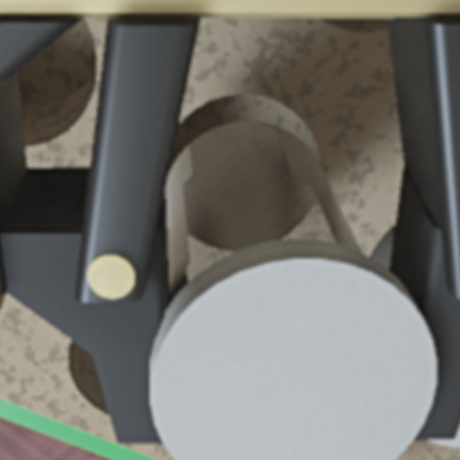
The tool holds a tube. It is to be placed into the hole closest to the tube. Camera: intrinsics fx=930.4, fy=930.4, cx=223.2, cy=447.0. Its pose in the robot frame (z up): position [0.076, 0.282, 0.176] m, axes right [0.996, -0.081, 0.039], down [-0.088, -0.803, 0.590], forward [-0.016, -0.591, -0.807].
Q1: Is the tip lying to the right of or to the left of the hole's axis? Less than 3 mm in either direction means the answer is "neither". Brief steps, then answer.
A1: Tip at (245, 202), hole at (240, 176)
Gap along the axis ≈ 12.4 mm
Pushed straight in, it lands at (240, 174)
Its miss has a component of 0.6 px to the right
Scale that way ≈ 5.99 px/mm
Offset = 0.6 / 5.99 = 0.1 mm
=> neither

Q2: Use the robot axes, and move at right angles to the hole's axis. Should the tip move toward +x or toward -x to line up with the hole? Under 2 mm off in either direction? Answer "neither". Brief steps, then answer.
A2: Move to the right ≈ -0.1 mm, along [1.00, 0.08, 0.00]
Move further from the camera ≈ 0.4 mm, along [0.08, -1.00, 0.00]
x: -0.1 × 1.0 + 0.4 × 0.08 = -0.1 mm
=> neither

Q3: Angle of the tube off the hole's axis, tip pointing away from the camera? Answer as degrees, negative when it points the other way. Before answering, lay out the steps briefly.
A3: If it were straight, the tube would be seen about 22° from end-on
It's seen about 21° from end-on
Its rear end leans 22 - 21 = 1° nearer to the camera, so its tip points further from the camera
=> 1

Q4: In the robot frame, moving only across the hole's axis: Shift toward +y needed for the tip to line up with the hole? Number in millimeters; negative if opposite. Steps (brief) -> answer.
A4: Move to the right ≈ -0.1 mm, along [1.00, 0.08, 0.00]
Move further from the camera ≈ 0.4 mm, along [0.08, -1.00, 0.00]
y: -0.1 × 0.08 + 0.4 × -1.0 = -0.4 mm
=> -0.4

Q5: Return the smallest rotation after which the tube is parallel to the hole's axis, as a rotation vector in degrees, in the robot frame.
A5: [1, -2, 0]

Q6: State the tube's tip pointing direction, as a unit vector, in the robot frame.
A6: [-0.04, -0.01, -1.00]

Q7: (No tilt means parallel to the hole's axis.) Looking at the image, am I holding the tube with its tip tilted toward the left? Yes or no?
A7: Yes

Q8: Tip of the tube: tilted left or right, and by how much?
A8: Left by 2°

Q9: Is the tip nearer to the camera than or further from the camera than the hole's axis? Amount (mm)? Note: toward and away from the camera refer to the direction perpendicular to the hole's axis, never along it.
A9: nearer, 0.4 mm

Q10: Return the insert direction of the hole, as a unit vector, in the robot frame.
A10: [0.00, 0.00, -1.00]

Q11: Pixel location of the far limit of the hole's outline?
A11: (251, 250)

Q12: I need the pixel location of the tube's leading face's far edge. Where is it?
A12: (255, 269)

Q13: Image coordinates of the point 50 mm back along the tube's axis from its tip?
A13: (287, 364)

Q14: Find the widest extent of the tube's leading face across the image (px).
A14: 148 px

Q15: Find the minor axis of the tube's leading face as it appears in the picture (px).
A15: 141 px

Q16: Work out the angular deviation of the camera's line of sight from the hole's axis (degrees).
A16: 20°

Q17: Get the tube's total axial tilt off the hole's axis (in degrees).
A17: 2°
